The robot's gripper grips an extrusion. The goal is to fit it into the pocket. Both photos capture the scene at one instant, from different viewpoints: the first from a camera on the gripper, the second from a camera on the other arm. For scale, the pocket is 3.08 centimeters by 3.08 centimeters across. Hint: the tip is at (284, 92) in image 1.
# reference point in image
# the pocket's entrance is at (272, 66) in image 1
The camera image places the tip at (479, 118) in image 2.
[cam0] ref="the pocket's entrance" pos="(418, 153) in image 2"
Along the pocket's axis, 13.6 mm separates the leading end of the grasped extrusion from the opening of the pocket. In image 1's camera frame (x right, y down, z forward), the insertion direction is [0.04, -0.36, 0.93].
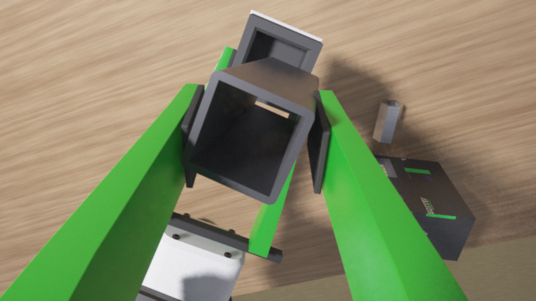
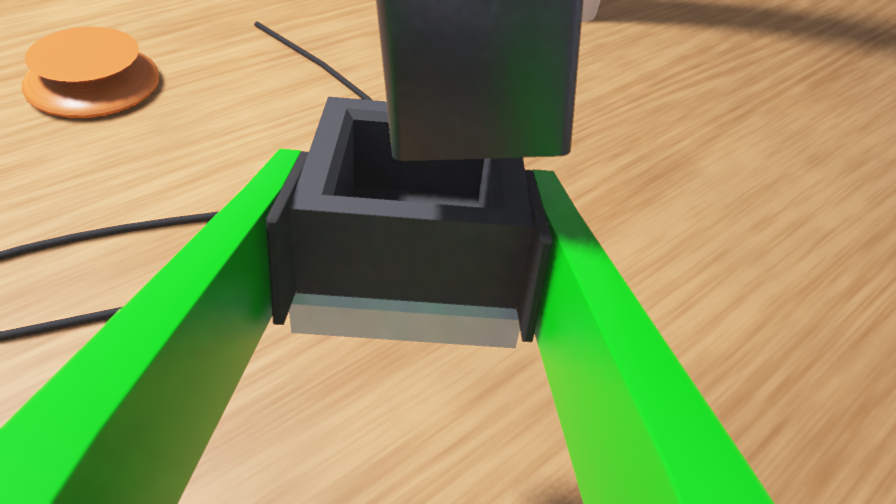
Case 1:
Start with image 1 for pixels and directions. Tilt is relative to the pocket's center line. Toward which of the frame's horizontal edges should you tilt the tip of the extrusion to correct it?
Toward the top edge

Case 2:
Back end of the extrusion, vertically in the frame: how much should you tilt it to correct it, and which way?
5°, down

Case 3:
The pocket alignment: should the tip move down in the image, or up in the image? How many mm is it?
up, 11.8 mm

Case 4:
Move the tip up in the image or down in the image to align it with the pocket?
up

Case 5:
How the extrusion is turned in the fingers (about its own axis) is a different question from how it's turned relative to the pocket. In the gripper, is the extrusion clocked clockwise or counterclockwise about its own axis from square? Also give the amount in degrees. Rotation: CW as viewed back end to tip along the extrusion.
clockwise, 20°

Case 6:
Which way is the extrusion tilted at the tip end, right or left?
Right

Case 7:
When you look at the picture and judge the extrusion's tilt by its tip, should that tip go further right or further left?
The tip should go further left.

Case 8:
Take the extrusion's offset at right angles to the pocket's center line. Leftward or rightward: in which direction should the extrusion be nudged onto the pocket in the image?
Leftward

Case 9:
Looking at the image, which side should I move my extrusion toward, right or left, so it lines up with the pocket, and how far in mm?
Left, 7.0 mm

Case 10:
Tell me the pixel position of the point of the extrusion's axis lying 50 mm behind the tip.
(272, 106)

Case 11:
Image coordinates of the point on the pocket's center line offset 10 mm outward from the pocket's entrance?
(271, 69)

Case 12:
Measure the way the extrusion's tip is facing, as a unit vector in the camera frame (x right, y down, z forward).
[0.14, -0.27, 0.95]

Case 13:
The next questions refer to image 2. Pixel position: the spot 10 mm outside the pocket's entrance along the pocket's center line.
(421, 110)

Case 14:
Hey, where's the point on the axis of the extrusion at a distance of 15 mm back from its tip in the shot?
(478, 37)

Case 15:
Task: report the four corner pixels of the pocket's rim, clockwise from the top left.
(353, 112), (489, 124), (495, 203), (332, 190)

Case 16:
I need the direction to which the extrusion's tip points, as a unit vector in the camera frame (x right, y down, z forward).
[0.04, 0.80, 0.60]

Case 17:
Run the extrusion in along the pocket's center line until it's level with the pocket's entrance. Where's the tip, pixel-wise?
(471, 180)

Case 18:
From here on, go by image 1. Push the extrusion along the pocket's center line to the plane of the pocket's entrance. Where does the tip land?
(284, 87)
